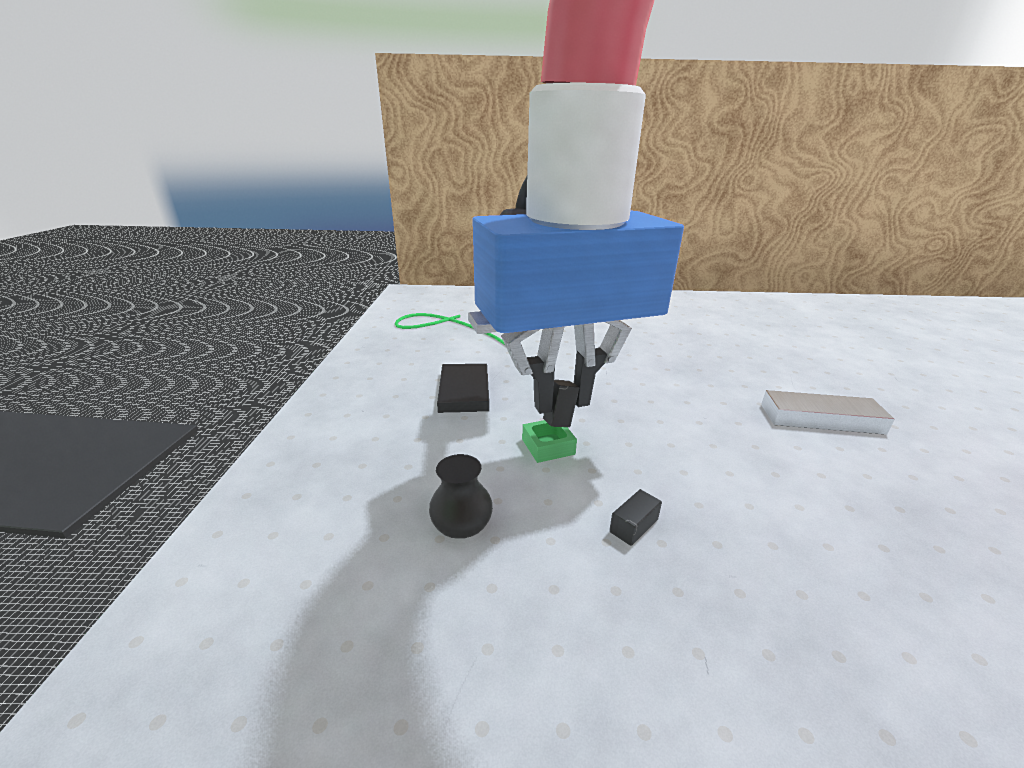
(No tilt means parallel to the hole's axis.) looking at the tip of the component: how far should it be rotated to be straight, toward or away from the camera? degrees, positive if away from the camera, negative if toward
+15°
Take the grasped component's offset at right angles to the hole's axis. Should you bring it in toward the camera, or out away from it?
Out away from it
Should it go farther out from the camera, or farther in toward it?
Farther out from the camera, 7.3 mm.
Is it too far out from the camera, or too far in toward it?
Too far in toward the camera, 7.3 mm.
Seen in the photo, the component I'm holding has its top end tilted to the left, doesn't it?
No
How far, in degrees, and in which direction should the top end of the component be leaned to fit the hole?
8° to the left
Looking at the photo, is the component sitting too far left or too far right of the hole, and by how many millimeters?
Too far right, 4.8 mm
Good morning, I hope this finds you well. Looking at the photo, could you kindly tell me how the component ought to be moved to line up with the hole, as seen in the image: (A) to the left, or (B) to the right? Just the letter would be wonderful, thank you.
A
